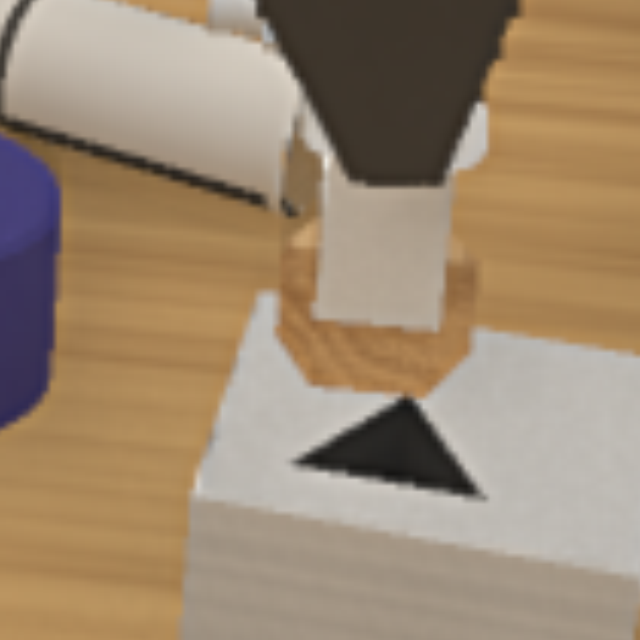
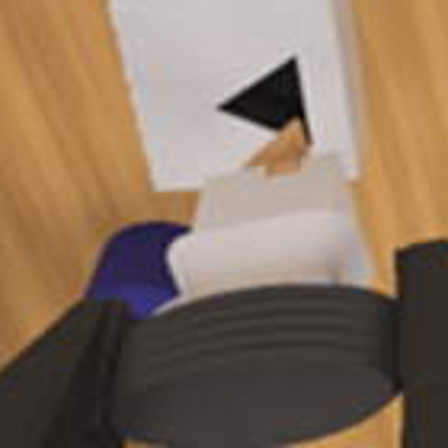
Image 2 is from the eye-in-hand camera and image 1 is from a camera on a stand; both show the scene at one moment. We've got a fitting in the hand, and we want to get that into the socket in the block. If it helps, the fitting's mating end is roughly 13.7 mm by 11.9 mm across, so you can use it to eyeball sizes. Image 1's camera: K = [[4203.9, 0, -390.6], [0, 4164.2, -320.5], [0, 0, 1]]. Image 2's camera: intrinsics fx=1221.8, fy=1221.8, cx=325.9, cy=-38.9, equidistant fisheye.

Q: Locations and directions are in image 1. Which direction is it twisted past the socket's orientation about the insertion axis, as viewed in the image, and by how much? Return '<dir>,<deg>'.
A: counterclockwise,7
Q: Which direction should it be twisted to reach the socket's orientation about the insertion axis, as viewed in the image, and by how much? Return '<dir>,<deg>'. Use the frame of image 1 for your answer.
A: clockwise,7
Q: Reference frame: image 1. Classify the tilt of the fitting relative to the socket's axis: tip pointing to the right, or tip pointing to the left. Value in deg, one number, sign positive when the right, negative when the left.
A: 0
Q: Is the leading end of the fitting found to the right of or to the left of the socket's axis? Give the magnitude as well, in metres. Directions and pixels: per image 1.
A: Left, 0.0024 m
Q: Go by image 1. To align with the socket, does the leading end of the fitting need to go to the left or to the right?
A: Right
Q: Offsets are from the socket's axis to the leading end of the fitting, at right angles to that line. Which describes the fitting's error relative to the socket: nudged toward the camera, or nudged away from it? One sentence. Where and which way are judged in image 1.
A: It's nudged toward the camera.
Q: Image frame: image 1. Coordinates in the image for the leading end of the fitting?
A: (367, 373)
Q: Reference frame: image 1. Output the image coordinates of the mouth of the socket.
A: (394, 451)
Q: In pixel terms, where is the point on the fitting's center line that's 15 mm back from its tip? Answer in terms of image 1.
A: (384, 199)
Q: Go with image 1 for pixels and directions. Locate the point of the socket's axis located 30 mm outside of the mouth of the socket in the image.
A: (430, 96)
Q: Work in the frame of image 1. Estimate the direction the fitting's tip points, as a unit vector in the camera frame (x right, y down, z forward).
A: [0.00, 0.90, 0.43]
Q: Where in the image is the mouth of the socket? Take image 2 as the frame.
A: (274, 104)
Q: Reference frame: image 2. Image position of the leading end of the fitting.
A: (287, 148)
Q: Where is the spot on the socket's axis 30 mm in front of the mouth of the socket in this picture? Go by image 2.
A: (240, 239)
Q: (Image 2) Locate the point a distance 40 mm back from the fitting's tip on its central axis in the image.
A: (255, 359)
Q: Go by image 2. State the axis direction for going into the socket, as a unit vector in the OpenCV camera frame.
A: [0.09, -0.41, 0.91]
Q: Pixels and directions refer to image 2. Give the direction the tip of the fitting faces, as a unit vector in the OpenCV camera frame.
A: [0.05, -0.40, 0.91]
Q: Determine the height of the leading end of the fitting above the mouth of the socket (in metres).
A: 0.0078 m
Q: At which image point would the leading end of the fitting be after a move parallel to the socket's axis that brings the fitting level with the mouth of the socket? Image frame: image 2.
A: (294, 117)
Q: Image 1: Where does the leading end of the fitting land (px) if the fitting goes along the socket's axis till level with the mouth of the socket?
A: (358, 464)
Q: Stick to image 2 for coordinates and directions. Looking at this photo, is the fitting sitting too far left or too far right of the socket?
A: It's sitting too far right.
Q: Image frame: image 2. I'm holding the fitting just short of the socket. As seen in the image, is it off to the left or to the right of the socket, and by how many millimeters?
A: To the right, 3.0 mm
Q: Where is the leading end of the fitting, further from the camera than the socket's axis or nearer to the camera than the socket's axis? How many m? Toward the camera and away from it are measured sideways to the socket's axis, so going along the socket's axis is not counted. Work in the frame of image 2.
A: Further, 0.0013 m
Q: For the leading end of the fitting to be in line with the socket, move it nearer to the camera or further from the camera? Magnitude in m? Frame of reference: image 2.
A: Nearer, 0.0013 m
